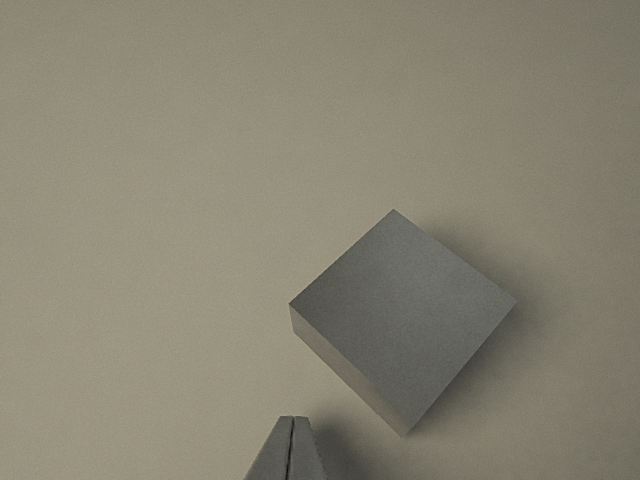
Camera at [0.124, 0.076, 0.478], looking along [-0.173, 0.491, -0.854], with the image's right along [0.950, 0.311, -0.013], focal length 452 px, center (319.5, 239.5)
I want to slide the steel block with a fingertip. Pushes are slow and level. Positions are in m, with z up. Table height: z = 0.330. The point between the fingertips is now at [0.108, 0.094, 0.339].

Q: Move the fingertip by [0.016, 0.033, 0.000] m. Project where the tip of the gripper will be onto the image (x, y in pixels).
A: [377, 339]

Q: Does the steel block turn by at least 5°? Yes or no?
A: No
